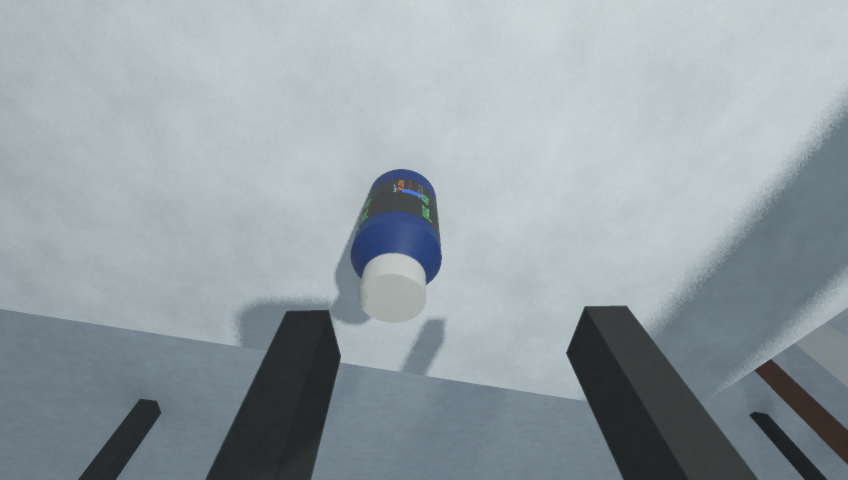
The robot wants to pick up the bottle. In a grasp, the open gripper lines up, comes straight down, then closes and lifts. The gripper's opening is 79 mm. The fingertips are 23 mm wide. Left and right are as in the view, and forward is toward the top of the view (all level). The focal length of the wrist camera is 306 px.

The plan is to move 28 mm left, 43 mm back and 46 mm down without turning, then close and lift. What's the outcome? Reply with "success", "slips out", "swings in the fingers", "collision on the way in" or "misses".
misses

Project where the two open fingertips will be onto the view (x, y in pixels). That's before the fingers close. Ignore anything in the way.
(316, 314) and (463, 312)

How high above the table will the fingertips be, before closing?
66 mm
